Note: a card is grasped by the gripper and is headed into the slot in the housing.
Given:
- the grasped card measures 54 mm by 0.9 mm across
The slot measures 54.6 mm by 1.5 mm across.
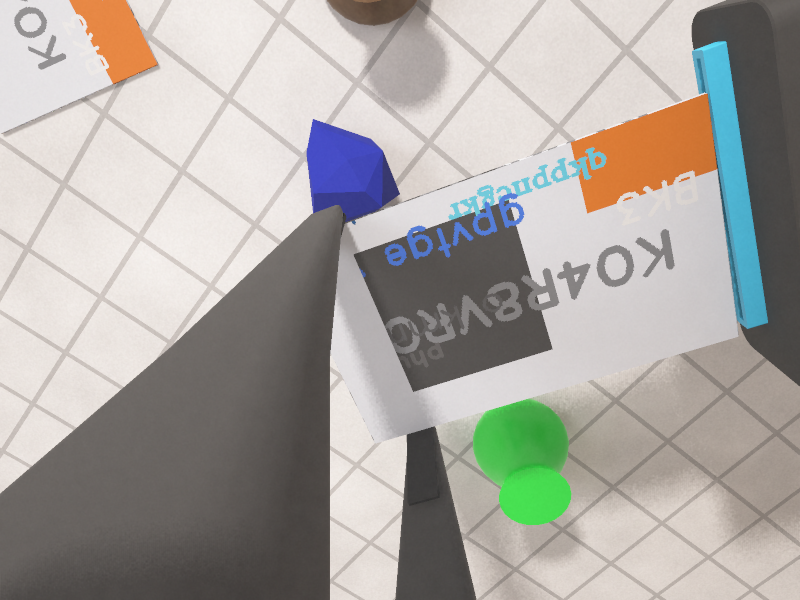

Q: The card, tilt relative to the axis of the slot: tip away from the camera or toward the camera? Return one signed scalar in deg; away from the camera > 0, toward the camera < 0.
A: 0

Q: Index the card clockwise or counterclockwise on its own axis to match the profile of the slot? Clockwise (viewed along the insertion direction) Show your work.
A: Across its tip, its midline runs from (707, 100) to (737, 330)
Matched to the slot, that would run from (702, 99) to (742, 334)
So it's rolled about 4° clockwise
Final answer: Counterclockwise

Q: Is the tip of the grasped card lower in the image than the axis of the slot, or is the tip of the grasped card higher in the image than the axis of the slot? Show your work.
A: Tip at (724, 225), slot at (721, 199)
Gap along the axis ≈ 0.2 mm
Pushed straight in, it lands at (724, 225)
Its miss has a component of 25.3 px down in the image
Scale that way ≈ 5.03 px/mm
Offset = 25.3 / 5.03 = 5.0 mm
Final answer: Lower

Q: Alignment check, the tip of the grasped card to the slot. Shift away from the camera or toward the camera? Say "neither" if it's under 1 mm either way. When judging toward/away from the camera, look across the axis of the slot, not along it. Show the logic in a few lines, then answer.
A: Tip at (724, 225), slot at (721, 199)
Gap along the axis ≈ 0.2 mm
Pushed straight in, it lands at (724, 225)
Its miss has a component of 5.6 px away from the camera
Scale that way ≈ 2.13 px/mm
Offset = 5.6 / 2.13 = 2.6 mm
Final answer: Toward
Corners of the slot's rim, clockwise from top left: (697, 63), (701, 63), (743, 317), (739, 314)
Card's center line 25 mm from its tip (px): (600, 265)
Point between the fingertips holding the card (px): (379, 329)
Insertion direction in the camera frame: [0.94, -0.31, -0.15]
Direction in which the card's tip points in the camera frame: [0.94, -0.31, -0.15]
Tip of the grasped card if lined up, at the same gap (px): (721, 200)
